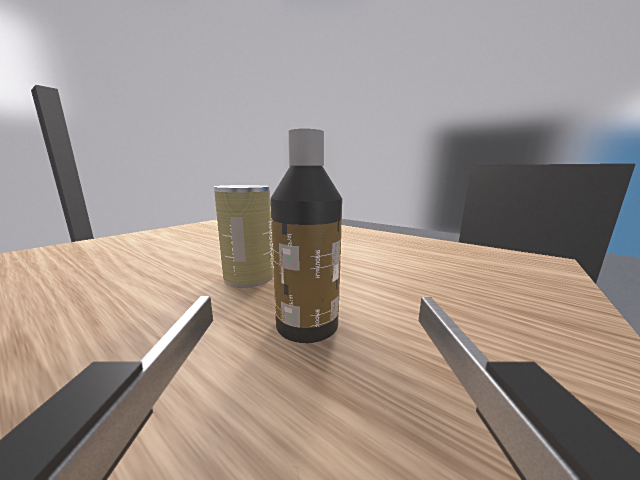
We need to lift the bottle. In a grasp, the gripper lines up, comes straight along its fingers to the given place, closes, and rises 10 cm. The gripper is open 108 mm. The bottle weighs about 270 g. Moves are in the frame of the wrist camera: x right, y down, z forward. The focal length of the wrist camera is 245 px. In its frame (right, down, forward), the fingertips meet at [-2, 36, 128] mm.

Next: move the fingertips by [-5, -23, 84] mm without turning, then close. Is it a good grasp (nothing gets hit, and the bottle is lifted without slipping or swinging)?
Yes.

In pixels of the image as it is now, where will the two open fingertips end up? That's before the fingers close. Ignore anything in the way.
[248, 254] and [374, 255]

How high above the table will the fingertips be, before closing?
70 mm

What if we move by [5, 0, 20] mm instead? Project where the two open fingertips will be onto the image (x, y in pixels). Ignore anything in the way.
[234, 299] and [413, 299]

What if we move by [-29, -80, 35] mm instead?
[190, 173] and [353, 174]

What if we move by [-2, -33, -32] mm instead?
[169, 246] and [446, 247]

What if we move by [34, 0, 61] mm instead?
[292, 286] and [431, 286]
